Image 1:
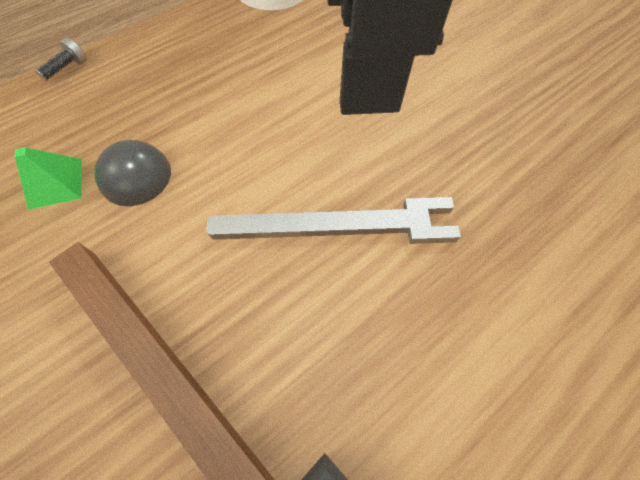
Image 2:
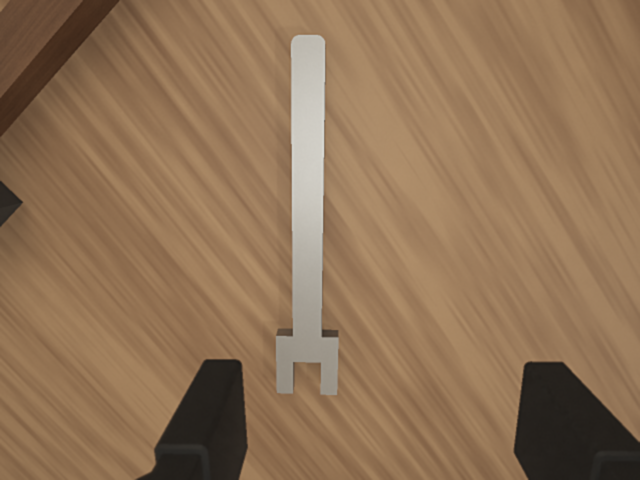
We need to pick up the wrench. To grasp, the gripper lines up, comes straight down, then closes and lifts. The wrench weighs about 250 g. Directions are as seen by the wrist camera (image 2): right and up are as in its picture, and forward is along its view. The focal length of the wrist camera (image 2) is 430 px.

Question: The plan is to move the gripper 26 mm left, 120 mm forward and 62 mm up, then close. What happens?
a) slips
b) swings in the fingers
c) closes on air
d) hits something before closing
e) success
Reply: e
